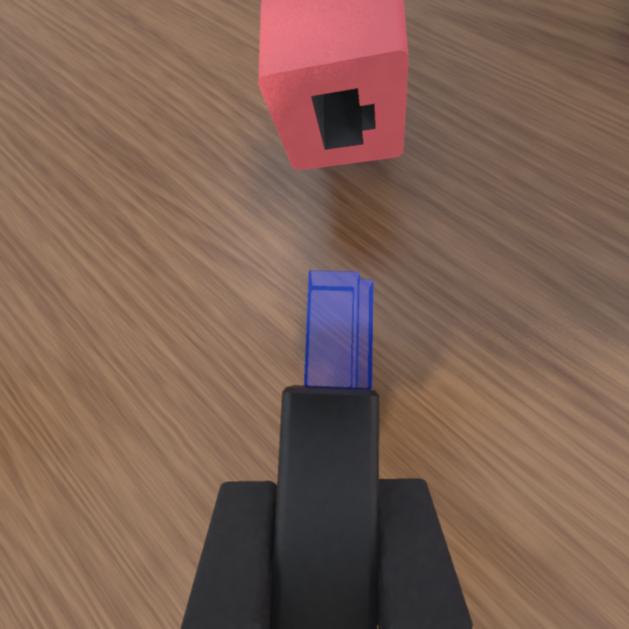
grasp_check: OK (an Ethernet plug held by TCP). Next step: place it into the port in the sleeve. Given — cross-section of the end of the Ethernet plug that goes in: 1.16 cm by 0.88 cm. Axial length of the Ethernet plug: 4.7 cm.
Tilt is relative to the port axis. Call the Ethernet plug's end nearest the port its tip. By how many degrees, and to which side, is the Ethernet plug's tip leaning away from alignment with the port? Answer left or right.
3 degrees, right

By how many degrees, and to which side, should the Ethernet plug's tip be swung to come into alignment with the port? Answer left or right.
3 degrees, left

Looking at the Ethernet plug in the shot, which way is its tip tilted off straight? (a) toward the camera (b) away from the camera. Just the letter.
a

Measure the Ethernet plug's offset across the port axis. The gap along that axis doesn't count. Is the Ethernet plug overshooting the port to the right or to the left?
left
